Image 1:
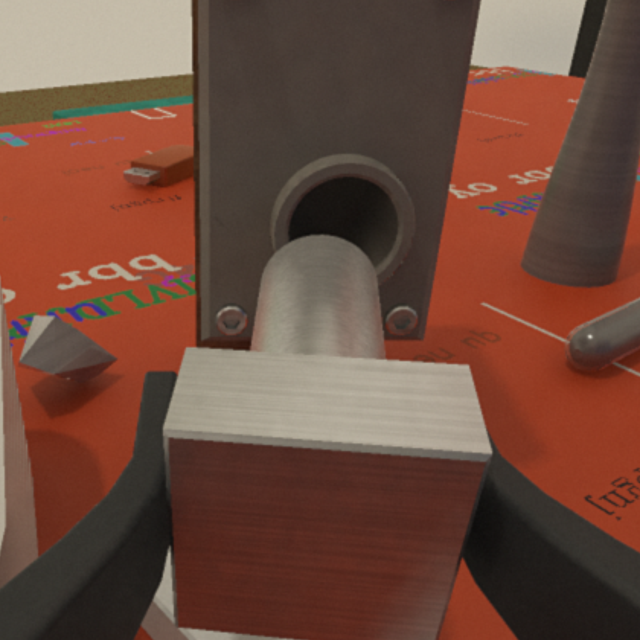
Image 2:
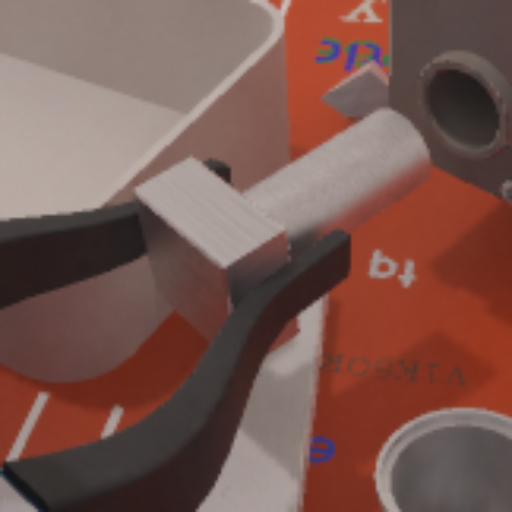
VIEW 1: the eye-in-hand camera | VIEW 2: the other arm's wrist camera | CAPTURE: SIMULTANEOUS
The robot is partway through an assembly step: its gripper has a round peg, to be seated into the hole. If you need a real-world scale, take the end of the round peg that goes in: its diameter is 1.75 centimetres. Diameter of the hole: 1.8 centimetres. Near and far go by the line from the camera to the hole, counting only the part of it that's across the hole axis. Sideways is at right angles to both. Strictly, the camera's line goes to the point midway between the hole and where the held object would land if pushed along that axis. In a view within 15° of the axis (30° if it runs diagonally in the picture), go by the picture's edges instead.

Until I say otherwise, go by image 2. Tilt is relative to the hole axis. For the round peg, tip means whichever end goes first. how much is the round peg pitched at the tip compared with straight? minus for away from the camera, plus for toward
+8°

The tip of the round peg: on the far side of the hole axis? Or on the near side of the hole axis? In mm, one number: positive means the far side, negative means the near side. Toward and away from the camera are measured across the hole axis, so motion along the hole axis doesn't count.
6.6
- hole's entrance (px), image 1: (343, 233)
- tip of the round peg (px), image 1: (318, 288)
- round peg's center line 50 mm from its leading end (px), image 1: (312, 533)
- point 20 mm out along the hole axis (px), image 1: (365, 282)
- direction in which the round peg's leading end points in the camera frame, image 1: [0.13, -0.59, 0.80]
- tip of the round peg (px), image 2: (400, 146)
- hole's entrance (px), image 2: (460, 111)
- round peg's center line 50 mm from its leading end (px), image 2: (199, 274)
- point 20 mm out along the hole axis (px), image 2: (399, 157)
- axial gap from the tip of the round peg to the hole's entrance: 12.8 mm
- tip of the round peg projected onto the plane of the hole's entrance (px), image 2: (439, 118)
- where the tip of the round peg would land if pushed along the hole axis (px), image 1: (309, 257)

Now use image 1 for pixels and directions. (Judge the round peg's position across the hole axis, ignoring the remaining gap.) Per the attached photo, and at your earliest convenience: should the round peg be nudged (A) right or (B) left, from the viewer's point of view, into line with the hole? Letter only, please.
A

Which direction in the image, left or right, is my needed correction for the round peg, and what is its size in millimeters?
Right, 6.6 mm
